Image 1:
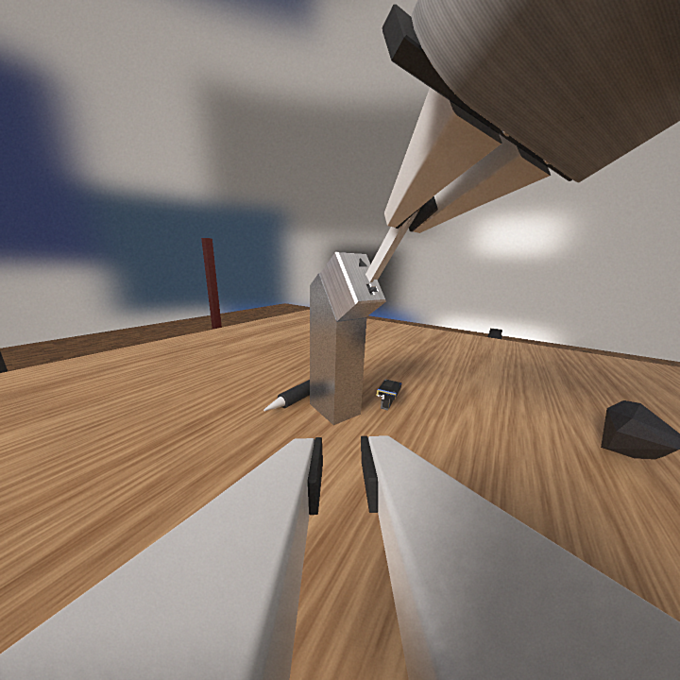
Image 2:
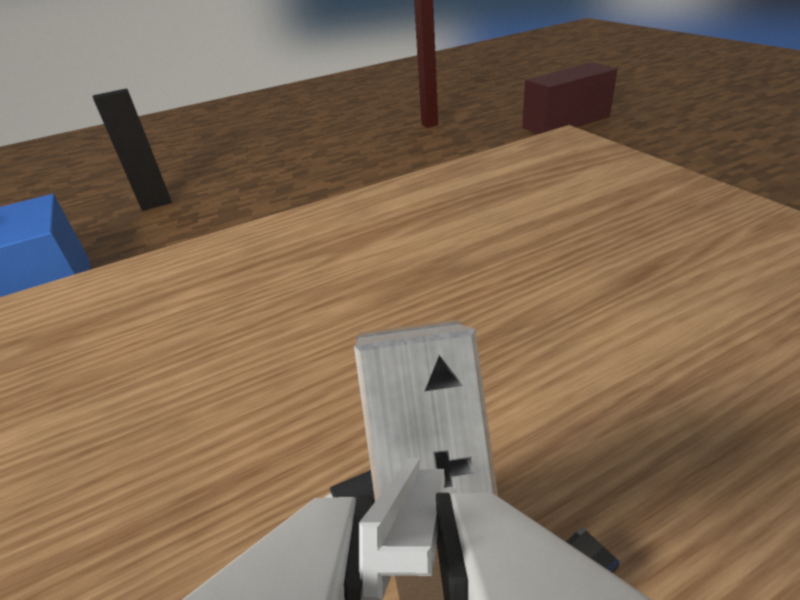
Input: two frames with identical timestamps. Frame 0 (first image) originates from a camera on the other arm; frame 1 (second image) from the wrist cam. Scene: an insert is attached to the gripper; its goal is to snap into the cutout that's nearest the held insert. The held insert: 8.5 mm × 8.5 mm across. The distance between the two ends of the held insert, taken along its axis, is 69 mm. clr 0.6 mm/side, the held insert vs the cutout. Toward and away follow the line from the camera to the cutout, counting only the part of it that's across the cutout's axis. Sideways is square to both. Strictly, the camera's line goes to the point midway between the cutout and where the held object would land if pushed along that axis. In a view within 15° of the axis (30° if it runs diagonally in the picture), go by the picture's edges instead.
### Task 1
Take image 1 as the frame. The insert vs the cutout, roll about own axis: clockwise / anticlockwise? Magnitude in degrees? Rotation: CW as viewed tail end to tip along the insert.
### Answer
Clockwise, 6.0°

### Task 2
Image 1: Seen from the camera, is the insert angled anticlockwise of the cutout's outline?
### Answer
No

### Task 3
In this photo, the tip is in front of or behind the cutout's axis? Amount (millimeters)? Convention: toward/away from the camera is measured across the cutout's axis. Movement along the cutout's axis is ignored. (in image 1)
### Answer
In front, 5.6 mm

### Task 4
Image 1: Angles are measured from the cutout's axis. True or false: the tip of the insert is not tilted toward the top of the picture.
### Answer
True

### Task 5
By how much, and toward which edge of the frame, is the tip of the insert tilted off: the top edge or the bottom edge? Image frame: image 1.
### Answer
13.4° toward the bottom edge
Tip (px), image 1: (372, 278)
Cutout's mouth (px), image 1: (372, 289)
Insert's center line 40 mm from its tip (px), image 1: (397, 234)
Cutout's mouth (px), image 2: (454, 468)
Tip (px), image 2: (427, 475)
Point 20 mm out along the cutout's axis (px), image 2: (467, 497)
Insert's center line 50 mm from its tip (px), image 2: (409, 523)
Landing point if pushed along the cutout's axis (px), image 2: (423, 462)
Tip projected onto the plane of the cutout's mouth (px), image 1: (364, 286)
